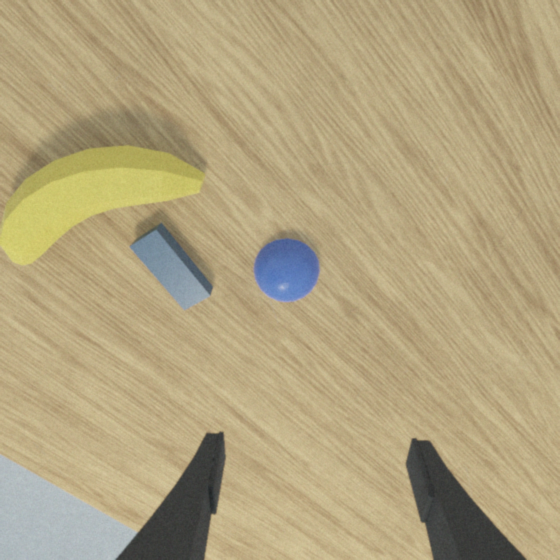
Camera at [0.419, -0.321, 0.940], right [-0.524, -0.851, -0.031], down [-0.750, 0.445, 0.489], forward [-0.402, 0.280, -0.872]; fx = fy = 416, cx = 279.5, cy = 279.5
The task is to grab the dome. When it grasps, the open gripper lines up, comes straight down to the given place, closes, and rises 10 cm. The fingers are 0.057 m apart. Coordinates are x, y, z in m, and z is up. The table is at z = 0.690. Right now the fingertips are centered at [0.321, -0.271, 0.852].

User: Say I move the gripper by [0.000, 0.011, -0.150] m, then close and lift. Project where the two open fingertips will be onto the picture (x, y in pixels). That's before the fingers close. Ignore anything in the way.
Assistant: [245, 254] and [335, 256]

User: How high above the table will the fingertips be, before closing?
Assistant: 0.012 m

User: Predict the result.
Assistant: It slips out of the fingers as they lift.

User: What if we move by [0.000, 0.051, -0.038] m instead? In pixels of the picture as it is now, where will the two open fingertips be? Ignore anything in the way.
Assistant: [140, 409] and [273, 413]

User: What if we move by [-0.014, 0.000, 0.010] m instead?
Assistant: [246, 499] and [434, 506]

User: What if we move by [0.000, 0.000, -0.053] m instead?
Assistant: [243, 340] and [378, 344]

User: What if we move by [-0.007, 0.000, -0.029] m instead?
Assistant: [247, 392] and [397, 396]

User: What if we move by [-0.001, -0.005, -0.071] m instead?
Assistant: [257, 313] and [381, 317]

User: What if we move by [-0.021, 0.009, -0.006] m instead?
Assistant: [242, 474] and [404, 480]

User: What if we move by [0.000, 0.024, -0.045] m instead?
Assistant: [193, 374] and [328, 379]

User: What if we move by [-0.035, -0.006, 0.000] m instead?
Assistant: [299, 499] and [466, 505]
